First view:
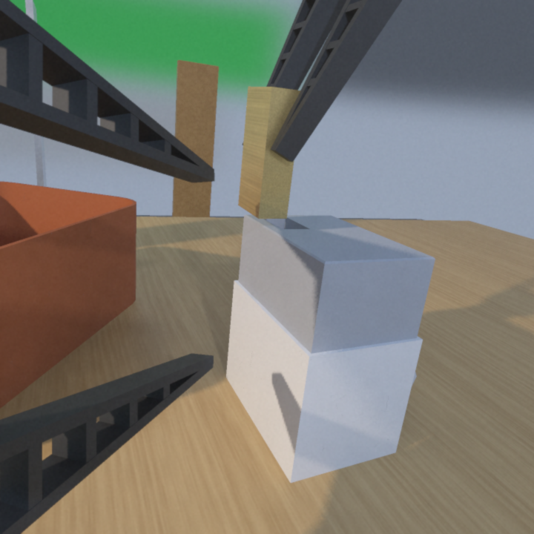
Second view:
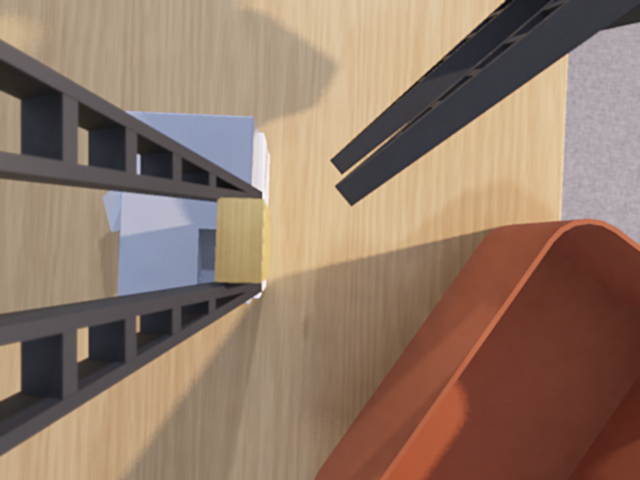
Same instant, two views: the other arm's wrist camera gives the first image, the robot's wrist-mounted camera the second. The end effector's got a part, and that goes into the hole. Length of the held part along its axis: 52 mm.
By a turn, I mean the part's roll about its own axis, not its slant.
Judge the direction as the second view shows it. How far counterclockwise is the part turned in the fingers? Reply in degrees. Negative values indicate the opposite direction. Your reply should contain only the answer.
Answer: -1.2
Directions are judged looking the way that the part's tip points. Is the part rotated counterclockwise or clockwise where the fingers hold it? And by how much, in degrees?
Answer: clockwise, 1.2°
